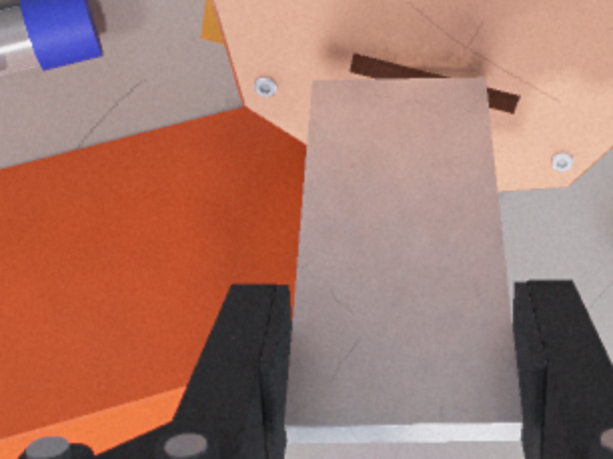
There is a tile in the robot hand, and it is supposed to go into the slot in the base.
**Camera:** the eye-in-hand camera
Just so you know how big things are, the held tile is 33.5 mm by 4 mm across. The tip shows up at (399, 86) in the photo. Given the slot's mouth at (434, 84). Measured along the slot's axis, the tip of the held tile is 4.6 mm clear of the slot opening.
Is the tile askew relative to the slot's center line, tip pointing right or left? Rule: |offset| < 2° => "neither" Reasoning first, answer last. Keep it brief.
Tip at (399, 86)
50 mm back along its center line: (401, 263)
If it were straight, that would be at (372, 256)
The difference has a component of 30.0 px right
At about 6.13 px/mm, that's 30.0 / 6.13 = 4.9 mm
Its back end leans asin(4.9 / 50) = 6° that way, so its tip points left
Answer: Left
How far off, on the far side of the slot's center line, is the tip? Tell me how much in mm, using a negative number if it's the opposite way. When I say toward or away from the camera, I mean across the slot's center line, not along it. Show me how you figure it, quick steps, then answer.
Tip at (399, 86), slot at (434, 84)
Gap along the axis ≈ 4.6 mm
Pushed straight in, it lands at (401, 73)
Its miss has a component of 5.3 px to the near side
Scale that way ≈ 4.34 px/mm
Offset = 5.3 / 4.34 = 1.2 mm
Answer: -1.2
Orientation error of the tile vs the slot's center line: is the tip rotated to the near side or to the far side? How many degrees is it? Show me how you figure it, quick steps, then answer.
Tip at (399, 86)
50 mm back along its center line: (401, 263)
If it were straight, that would be at (372, 256)
The difference has a component of 4.1 px to the far side
At about 4.56 px/mm, that's 4.1 / 4.56 = 0.9 mm
Its back end leans asin(0.9 / 50) = 1° that way, so its tip points to the near side
Answer: 1° to the near side
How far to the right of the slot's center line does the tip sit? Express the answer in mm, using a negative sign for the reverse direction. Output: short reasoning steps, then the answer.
Tip at (399, 86), slot at (434, 84)
Gap along the axis ≈ 4.6 mm
Pushed straight in, it lands at (401, 73)
Its miss has a component of 35.0 px left
Scale that way ≈ 5.04 px/mm
Offset = 35.0 / 5.04 = 6.9 mm
Answer: -6.9
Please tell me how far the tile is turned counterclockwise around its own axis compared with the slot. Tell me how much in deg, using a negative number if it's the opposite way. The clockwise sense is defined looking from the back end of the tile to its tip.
14
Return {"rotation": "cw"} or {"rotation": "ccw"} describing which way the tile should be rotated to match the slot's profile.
{"rotation": "cw"}
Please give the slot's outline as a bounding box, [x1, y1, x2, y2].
[349, 52, 520, 114]
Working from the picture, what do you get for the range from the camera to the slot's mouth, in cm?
22.4 cm
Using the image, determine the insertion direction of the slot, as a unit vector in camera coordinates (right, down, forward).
[0.09, -0.70, 0.71]
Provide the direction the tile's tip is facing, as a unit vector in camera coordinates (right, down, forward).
[-0.01, -0.72, 0.69]
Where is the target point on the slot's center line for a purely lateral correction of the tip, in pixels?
(433, 97)
